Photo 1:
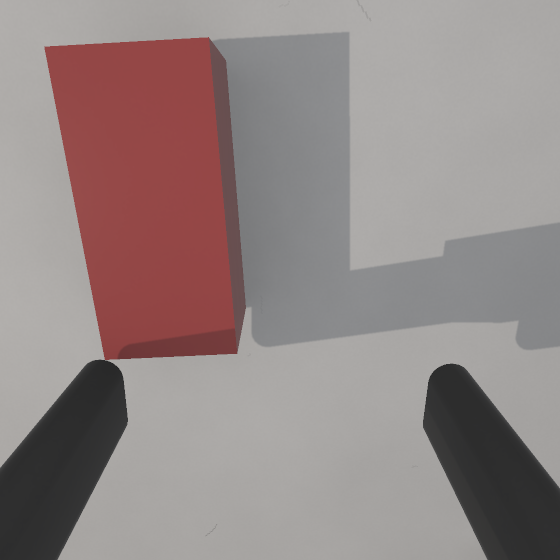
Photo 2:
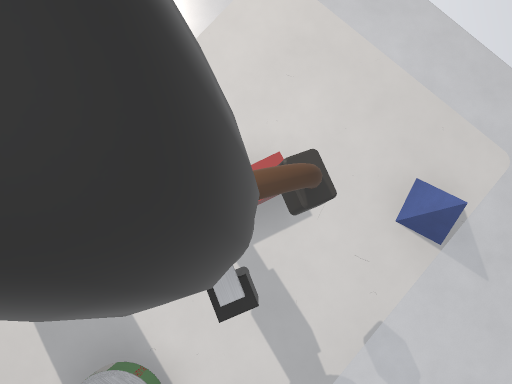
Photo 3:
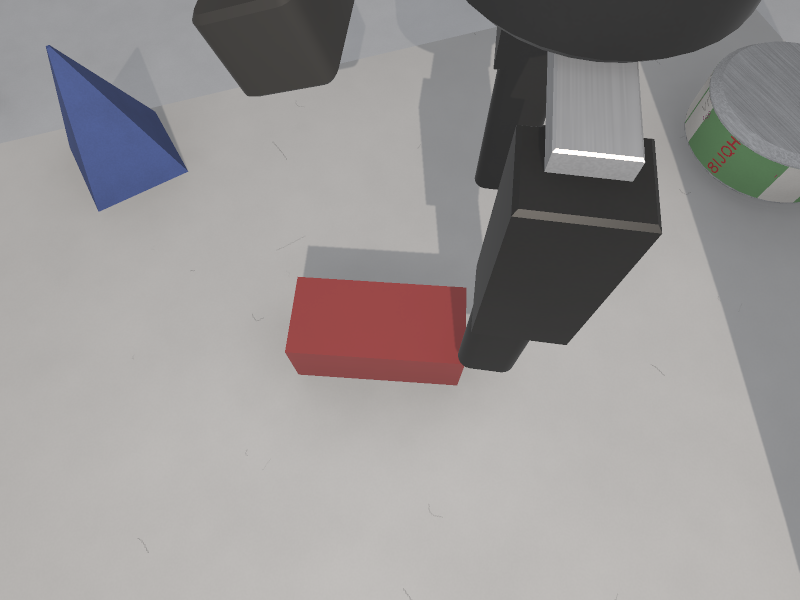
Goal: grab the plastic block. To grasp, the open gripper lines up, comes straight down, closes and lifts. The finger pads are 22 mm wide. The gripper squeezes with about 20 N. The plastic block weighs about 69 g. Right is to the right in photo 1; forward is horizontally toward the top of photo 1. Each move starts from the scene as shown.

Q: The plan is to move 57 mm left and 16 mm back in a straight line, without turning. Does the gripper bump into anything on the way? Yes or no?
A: No

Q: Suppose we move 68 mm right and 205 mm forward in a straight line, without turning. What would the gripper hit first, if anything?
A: Nothing

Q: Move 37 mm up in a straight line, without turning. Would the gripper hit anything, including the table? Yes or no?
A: No

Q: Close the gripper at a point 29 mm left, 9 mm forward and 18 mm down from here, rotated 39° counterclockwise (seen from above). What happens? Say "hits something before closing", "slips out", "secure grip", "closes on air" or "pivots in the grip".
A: slips out

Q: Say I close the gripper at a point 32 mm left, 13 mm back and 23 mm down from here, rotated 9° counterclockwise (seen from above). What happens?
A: The fingers miss it, and close on air.

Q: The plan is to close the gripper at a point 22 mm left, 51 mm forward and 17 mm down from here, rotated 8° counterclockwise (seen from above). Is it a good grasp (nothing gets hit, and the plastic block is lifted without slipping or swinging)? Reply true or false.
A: true

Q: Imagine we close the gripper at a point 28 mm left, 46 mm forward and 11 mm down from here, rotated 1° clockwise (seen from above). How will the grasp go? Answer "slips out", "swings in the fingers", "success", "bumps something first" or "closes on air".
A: success

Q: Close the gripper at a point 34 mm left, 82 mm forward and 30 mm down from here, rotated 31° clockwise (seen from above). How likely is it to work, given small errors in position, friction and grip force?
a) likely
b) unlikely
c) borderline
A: b

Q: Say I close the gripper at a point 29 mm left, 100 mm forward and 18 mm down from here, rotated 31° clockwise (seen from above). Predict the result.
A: A finger catches its edge, and pushes it aside.

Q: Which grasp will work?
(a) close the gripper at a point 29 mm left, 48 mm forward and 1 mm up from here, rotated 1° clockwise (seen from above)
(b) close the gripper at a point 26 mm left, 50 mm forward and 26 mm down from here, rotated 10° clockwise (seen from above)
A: (b)

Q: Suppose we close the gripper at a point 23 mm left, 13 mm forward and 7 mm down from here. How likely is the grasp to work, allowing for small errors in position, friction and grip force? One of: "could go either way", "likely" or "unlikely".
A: could go either way

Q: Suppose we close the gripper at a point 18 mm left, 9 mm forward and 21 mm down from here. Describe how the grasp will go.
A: It's held firmly, and lifts cleanly.

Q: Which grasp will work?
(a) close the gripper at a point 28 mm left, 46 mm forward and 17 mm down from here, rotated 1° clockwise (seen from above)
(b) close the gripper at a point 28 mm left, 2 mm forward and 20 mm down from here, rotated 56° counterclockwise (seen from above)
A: (a)

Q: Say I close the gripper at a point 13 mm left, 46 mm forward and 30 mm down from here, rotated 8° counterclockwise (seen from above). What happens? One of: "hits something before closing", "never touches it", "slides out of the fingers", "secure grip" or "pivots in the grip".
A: secure grip
